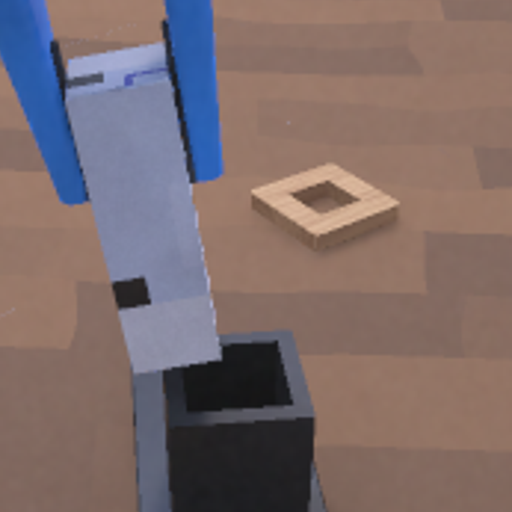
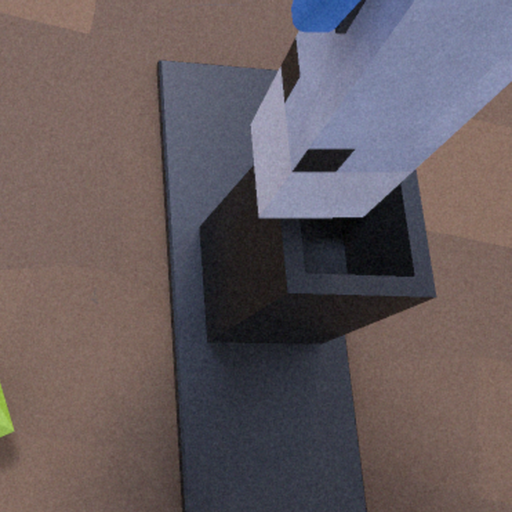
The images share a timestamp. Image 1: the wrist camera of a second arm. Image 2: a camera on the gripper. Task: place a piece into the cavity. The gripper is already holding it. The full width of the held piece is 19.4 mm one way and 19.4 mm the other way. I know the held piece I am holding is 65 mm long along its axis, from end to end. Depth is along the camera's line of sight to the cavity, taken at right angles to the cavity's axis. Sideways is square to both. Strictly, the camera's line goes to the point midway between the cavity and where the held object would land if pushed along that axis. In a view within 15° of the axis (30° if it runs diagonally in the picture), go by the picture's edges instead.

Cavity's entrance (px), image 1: (234, 375)
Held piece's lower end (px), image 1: (175, 341)
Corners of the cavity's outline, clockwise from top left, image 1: (178, 347), (277, 340), (293, 405), (186, 413)
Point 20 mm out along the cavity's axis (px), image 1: (234, 302)
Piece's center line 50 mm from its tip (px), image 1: (132, 141)
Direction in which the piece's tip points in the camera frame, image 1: [0.16, 0.80, 0.58]
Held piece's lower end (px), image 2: (304, 170)
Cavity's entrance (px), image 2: (353, 219)
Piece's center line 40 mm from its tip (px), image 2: (420, 18)
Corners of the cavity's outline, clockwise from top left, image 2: (293, 162), (398, 169), (415, 277), (305, 273)
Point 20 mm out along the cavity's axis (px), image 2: (422, 171)
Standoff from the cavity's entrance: 5 mm
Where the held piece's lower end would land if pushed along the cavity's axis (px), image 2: (291, 183)
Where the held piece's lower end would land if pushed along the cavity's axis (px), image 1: (176, 360)

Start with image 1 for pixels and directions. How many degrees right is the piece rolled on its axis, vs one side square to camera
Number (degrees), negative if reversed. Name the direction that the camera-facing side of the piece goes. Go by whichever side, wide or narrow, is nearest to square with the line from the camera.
-4

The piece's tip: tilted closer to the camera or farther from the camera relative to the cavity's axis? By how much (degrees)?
0°

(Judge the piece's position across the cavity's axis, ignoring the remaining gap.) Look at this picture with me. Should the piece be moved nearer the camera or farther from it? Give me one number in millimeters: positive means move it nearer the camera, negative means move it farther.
+6 mm

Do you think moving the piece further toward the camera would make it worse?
No

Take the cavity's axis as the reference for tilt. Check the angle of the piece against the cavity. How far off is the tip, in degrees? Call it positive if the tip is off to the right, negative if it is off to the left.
+8°

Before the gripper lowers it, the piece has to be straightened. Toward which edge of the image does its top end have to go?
Right
